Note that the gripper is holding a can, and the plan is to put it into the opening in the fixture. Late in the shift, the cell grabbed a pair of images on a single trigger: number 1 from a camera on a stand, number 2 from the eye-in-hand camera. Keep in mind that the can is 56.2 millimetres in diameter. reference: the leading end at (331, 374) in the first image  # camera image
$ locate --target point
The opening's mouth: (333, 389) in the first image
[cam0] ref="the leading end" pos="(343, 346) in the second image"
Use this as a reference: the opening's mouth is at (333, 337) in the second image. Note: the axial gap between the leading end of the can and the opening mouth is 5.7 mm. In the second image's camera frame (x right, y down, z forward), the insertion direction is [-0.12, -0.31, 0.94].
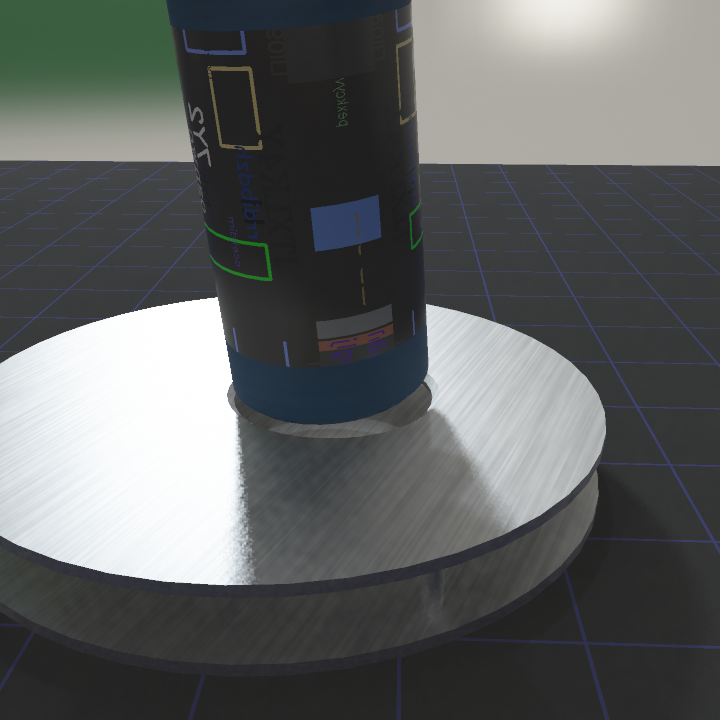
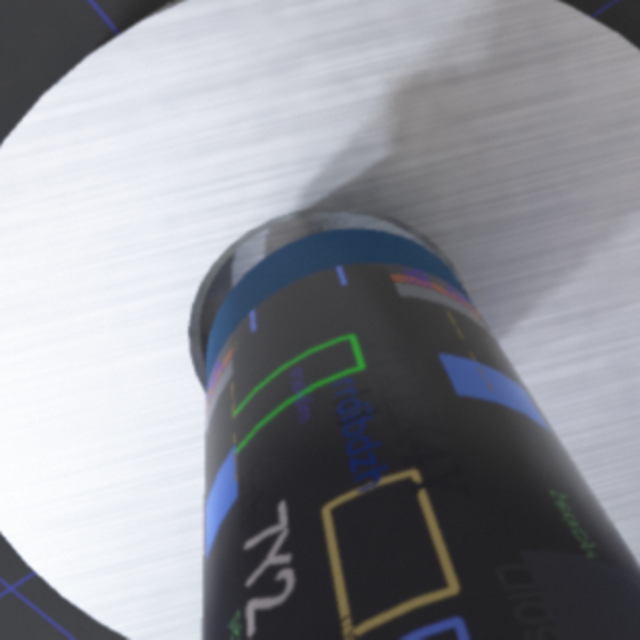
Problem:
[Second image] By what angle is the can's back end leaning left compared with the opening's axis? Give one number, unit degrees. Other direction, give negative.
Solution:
-8
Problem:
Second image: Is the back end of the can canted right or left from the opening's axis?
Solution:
right
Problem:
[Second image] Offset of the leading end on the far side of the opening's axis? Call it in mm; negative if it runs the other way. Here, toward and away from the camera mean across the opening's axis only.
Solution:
-1
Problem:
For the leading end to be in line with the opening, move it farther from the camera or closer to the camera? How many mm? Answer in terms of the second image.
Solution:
farther, 1 mm
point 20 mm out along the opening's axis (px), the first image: (332, 325)
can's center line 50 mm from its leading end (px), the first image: (312, 208)
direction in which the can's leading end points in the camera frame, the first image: [0.08, 0.87, 0.48]
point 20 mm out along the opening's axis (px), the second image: (333, 391)
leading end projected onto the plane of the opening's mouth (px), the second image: (343, 332)
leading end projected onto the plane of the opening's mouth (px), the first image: (331, 392)
